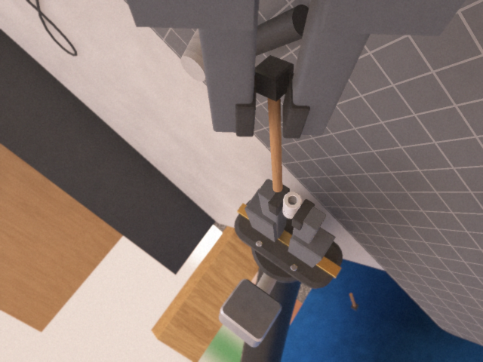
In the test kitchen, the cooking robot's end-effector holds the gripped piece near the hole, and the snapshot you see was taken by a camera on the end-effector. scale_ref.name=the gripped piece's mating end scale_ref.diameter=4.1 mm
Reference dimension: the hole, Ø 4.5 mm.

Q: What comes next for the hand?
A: Tilt the gripped piece's rear end 18° down in the image, pivoting on its tip. Move the gripped piece 7.5 mm right. Then push it straight in.

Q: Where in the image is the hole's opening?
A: [292, 200]

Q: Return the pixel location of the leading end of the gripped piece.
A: [277, 188]

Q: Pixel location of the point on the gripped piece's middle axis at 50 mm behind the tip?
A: [273, 96]

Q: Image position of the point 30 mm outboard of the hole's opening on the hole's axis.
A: [296, 181]

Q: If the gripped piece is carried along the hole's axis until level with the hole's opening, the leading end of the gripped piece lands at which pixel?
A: [277, 201]

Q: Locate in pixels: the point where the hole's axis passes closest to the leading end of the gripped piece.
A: [295, 187]

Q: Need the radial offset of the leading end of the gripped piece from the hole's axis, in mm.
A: 7.5 mm
